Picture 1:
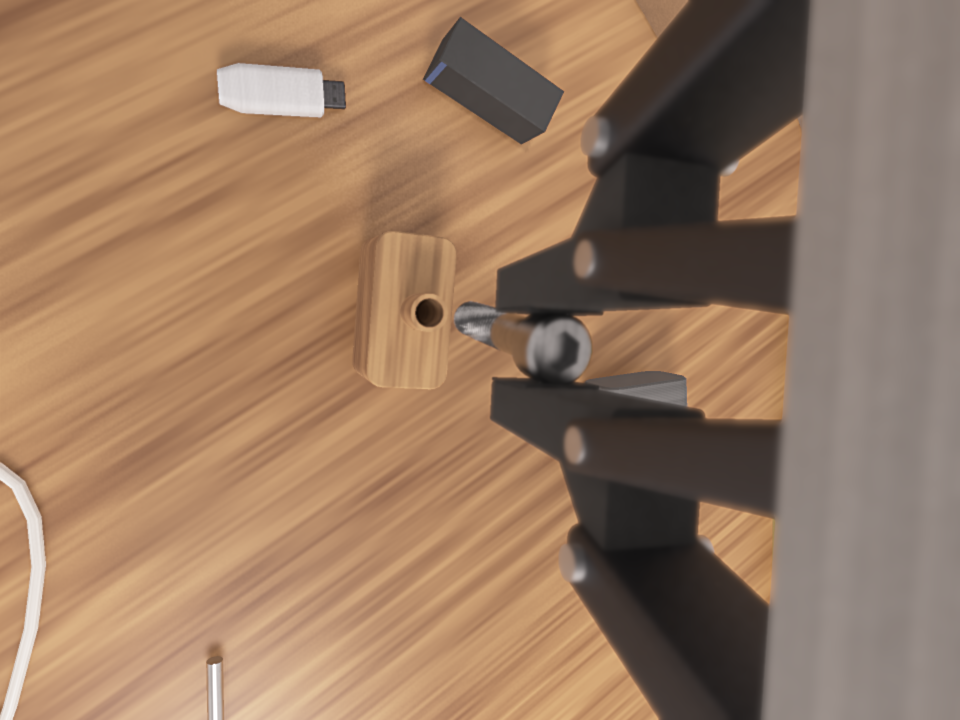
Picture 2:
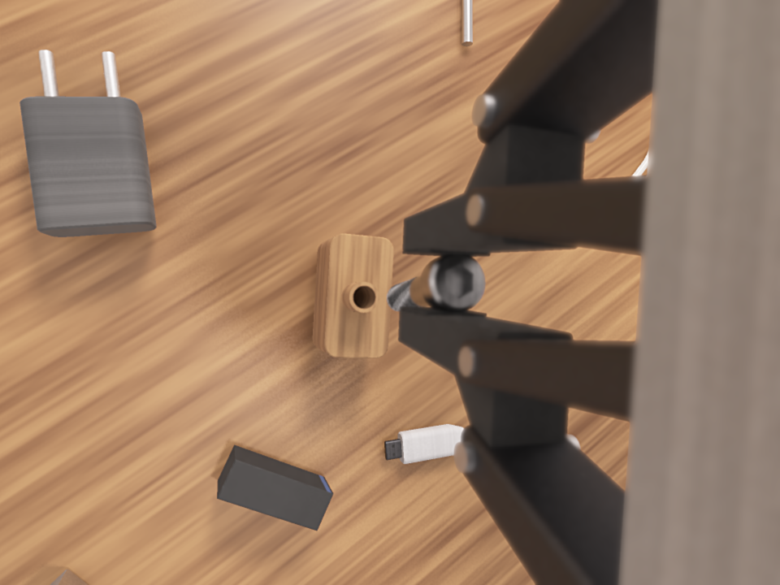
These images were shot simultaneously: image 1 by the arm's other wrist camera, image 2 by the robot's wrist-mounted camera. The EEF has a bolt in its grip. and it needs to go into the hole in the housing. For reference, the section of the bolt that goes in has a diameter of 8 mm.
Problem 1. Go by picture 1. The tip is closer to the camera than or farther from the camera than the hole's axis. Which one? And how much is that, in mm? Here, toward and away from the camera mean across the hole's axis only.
Closer, 0.7 mm

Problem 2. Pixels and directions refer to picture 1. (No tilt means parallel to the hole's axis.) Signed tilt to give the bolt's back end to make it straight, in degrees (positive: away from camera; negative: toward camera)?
-3°

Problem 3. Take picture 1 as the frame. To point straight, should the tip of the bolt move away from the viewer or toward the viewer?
away

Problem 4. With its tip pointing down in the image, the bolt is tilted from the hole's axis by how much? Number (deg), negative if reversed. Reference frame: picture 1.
-5

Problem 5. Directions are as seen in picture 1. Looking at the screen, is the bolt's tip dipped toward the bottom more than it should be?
No
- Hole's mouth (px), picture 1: [429, 312]
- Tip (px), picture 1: [469, 318]
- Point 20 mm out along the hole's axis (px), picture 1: [450, 315]
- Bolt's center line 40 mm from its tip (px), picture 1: [552, 348]
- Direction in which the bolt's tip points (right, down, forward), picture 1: [-0.38, -0.20, 0.90]
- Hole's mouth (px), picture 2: [364, 297]
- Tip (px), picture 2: [399, 298]
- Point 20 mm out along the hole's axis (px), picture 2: [380, 297]
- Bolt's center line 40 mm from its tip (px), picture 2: [452, 283]
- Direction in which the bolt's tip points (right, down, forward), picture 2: [-0.28, 0.08, 0.96]
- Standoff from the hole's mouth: 36.7 mm
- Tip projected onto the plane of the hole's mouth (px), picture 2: [366, 297]
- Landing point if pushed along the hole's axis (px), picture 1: [427, 313]
